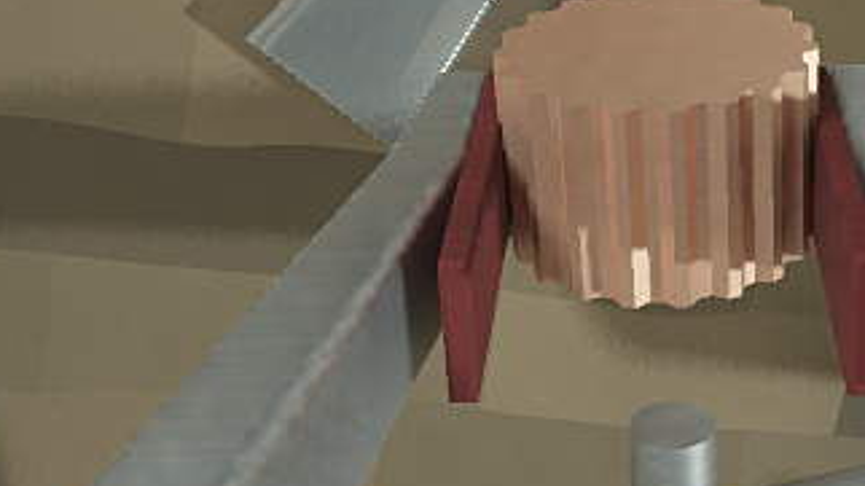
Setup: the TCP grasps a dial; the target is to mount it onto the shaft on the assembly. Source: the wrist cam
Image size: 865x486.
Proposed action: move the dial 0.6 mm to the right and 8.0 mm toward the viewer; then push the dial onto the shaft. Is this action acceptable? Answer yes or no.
No. Tilt the dial's tail end 3.4° away from the viewer, pivoting on its leading end. Then make that move, and guide it straight on.
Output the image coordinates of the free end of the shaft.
[672, 424]
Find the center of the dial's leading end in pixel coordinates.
[662, 226]
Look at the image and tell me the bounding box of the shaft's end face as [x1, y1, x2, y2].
[629, 401, 715, 449]
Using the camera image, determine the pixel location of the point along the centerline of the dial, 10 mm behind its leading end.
[658, 122]
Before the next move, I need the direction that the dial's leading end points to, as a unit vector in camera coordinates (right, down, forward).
[0.04, 0.89, 0.46]
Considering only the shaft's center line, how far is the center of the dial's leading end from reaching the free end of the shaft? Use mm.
15.0 mm
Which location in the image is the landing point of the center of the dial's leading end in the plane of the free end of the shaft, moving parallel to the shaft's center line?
[665, 376]
